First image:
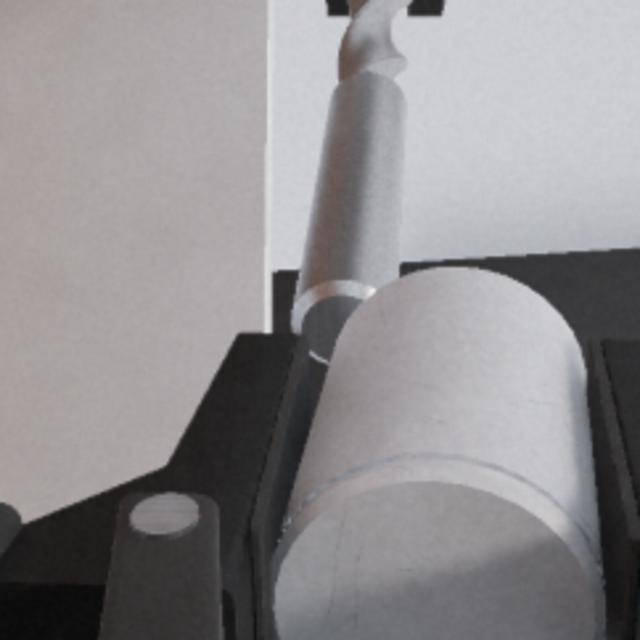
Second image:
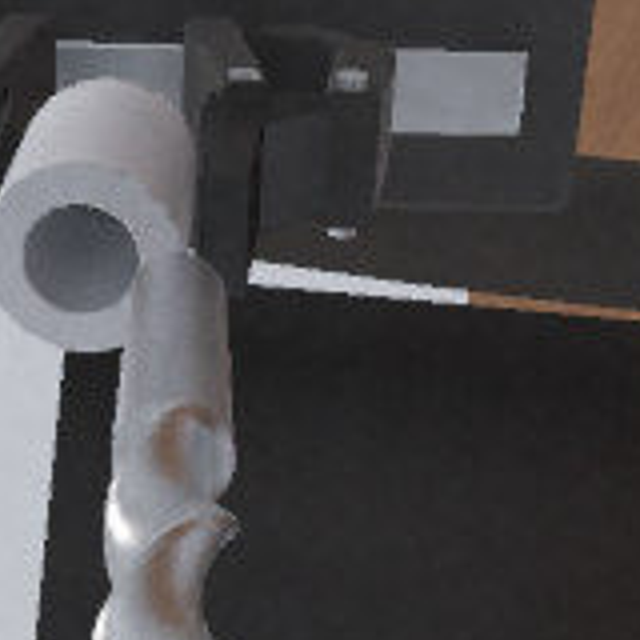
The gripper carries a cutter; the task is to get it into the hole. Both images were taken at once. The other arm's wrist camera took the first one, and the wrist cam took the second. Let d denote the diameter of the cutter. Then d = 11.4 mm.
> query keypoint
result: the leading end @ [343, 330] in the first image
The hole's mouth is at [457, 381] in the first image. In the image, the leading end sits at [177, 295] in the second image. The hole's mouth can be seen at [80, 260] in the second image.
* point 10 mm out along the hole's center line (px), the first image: [462, 334]
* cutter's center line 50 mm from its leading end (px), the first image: [366, 123]
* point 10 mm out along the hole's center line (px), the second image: [70, 292]
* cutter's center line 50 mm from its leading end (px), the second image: [173, 439]
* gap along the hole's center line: 9.5 mm
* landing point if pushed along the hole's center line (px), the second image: [183, 264]
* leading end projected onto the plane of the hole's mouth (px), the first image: [330, 374]

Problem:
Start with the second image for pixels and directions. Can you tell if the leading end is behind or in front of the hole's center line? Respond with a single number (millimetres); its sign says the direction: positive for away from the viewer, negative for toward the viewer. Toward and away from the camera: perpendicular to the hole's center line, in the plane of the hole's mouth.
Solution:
-2.9

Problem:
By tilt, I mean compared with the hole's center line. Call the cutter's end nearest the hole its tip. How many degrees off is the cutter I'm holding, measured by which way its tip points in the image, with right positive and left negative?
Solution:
-2.0°

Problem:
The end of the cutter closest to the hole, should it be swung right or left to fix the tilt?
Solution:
It should be swung right.

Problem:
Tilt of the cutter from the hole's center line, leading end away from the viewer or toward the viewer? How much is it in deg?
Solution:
away, 8.8°

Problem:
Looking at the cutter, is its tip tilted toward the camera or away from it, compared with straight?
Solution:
away

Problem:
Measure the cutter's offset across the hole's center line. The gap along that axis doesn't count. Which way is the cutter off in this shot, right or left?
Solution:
It's off to the right.

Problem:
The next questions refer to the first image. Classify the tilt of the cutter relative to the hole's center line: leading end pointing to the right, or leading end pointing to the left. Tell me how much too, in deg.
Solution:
right, 5.2°
